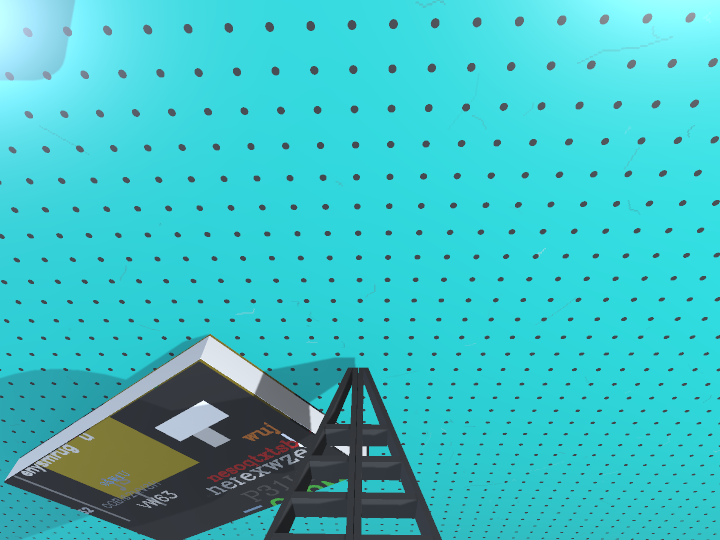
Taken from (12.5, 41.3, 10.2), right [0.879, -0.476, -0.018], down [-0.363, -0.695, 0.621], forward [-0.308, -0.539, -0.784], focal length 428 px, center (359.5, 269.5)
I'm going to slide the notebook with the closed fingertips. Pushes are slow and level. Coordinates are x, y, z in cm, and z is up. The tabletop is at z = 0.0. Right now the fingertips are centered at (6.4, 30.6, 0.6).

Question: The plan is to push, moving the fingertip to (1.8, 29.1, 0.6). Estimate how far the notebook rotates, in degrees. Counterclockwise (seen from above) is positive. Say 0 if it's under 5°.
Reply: 0

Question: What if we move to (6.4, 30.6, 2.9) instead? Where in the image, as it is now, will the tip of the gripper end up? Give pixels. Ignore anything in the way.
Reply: (356, 433)
